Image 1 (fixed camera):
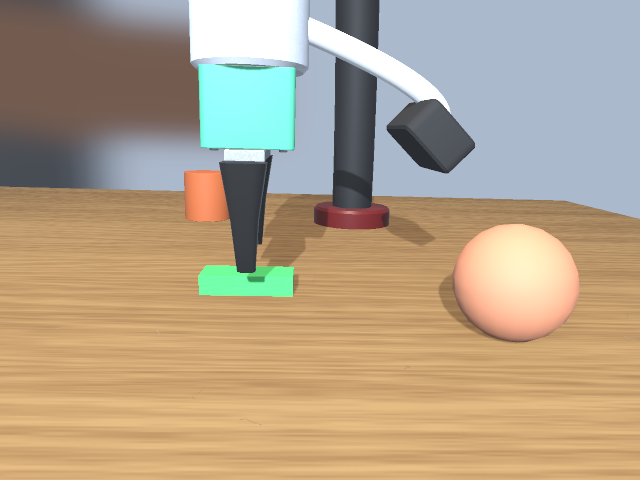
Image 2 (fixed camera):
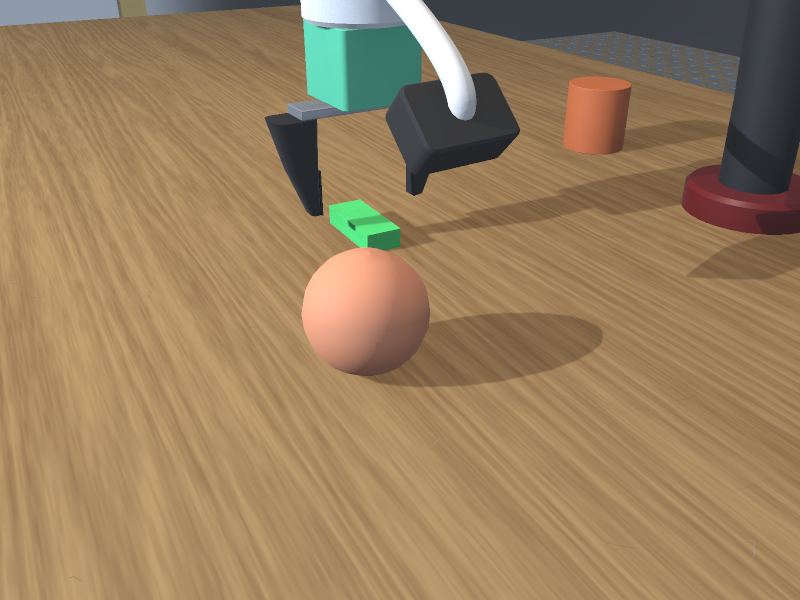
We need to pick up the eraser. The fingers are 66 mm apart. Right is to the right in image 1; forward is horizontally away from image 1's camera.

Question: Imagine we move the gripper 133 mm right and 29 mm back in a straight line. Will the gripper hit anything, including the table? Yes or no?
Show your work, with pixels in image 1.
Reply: Path of the gripper's tip: [251, 255] to [472, 274]
Height above the table: 23 mm to 23 mm
After 108 mm, a finger hits the ball at [456, 277].
Answer: Yes
